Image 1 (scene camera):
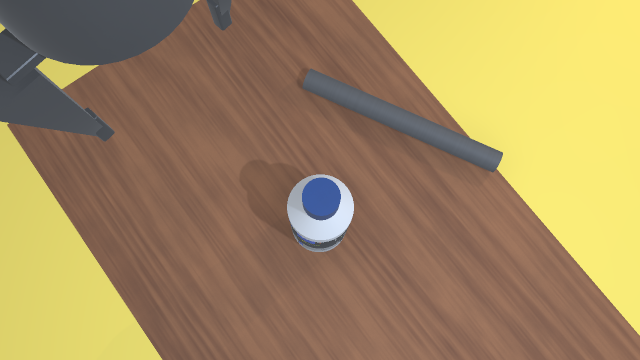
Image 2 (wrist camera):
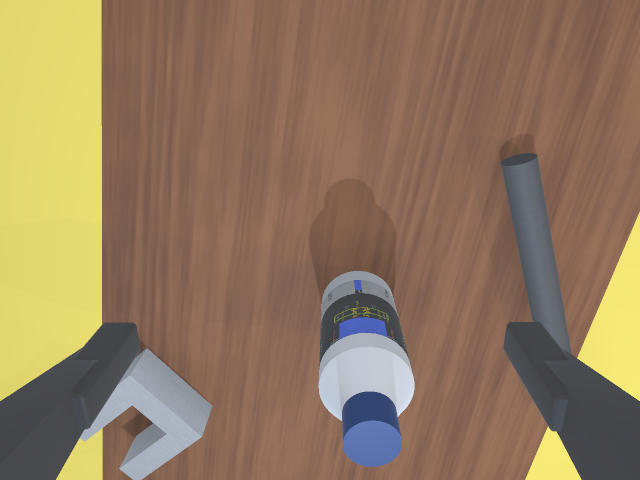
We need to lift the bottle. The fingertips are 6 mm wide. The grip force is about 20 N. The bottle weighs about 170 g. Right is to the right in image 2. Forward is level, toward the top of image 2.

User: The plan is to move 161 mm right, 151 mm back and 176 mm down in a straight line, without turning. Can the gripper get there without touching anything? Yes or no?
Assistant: Yes
